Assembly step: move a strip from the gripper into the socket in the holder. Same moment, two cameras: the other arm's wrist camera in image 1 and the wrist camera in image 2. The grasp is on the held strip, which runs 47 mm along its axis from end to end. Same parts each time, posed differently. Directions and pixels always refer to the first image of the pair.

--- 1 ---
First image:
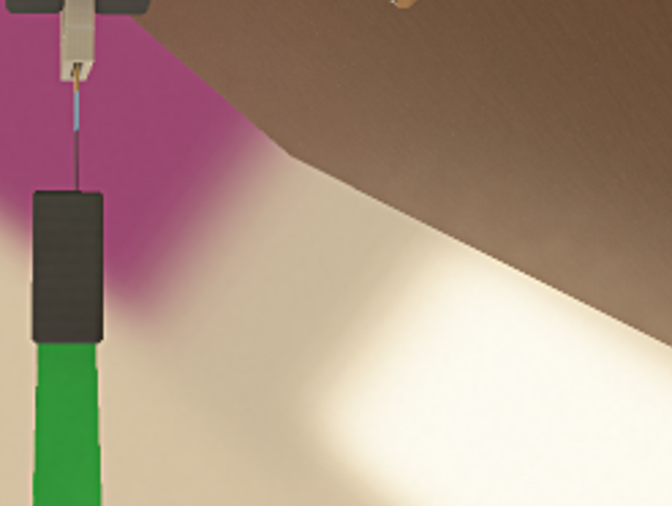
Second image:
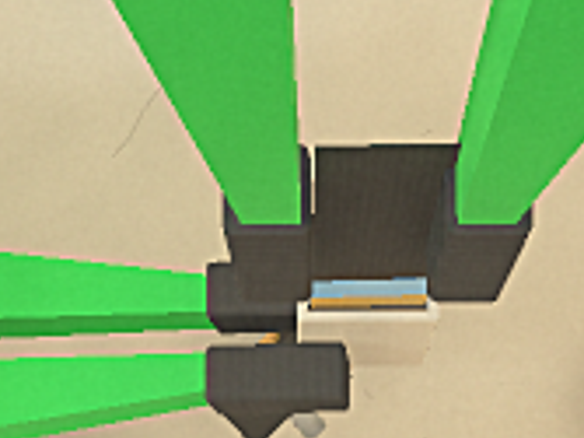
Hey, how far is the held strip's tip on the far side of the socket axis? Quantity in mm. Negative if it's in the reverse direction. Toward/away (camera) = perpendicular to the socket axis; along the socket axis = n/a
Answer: 0.1

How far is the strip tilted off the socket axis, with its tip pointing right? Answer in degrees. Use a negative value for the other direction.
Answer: 0

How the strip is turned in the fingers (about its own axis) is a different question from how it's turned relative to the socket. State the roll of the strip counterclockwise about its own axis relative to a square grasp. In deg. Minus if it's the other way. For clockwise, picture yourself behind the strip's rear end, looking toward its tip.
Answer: 2
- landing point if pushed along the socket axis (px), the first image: (76, 71)

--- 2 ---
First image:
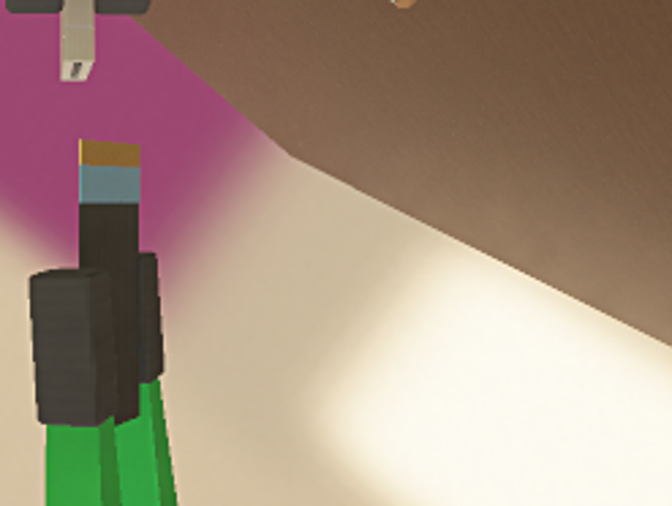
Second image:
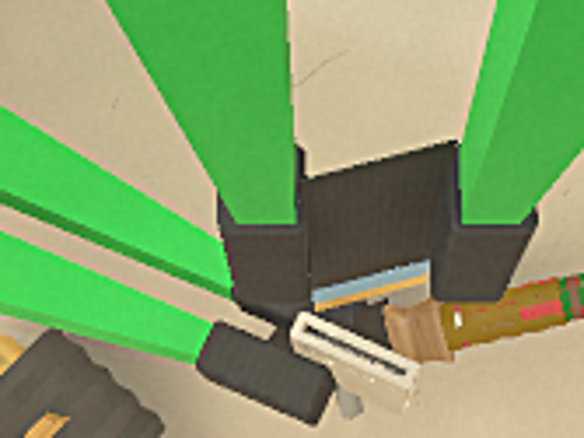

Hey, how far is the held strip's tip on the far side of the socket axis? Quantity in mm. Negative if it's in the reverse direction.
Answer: 0.2

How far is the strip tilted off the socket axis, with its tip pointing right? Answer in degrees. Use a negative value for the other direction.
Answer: 0

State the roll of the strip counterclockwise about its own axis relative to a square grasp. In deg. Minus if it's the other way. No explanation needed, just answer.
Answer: 15
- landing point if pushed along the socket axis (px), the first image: (110, 71)

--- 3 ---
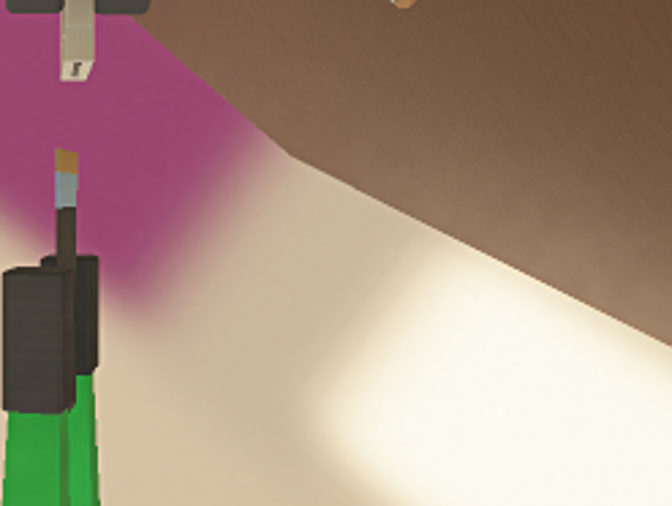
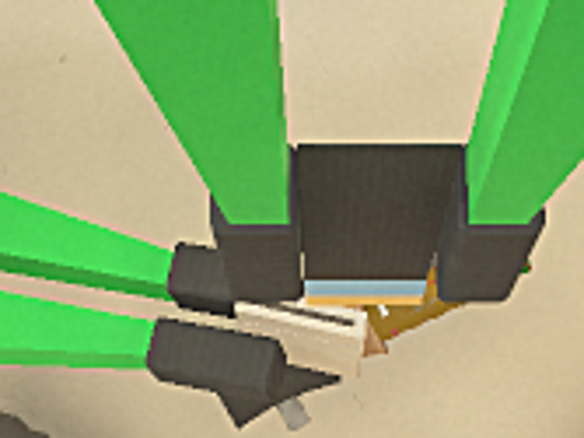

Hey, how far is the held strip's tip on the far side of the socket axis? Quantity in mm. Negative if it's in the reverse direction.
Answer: 9.9

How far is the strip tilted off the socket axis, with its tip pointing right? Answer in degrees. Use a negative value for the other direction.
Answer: 0

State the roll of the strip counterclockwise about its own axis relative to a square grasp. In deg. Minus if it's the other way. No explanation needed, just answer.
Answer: 0
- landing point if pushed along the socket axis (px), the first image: (67, 79)

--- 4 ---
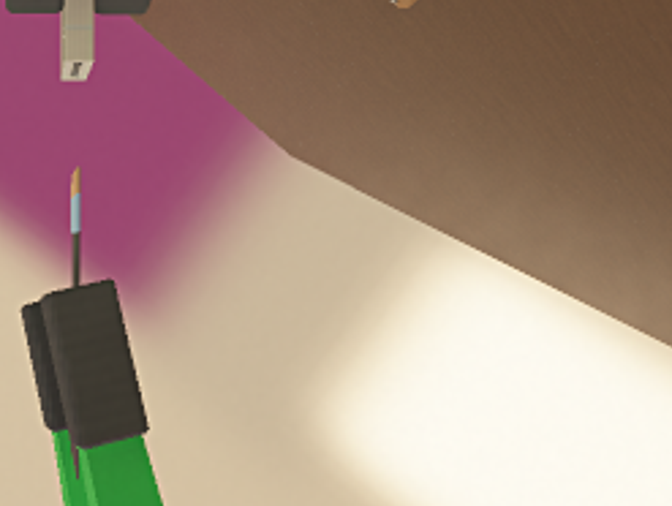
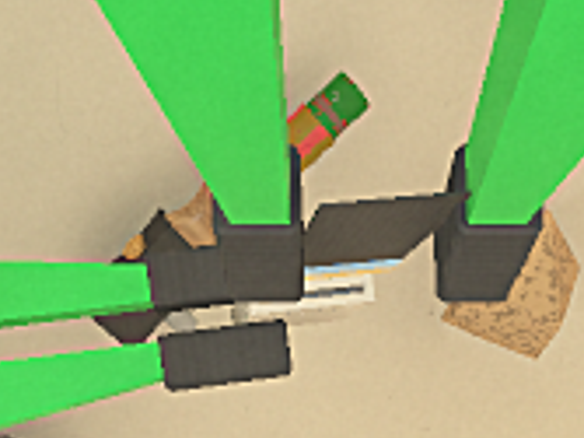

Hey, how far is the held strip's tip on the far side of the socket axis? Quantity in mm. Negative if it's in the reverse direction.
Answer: -0.2

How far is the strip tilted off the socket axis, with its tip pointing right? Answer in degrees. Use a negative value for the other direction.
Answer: 0

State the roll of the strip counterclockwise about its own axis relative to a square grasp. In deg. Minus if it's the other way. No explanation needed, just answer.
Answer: 7
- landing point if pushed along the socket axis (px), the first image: (75, 70)
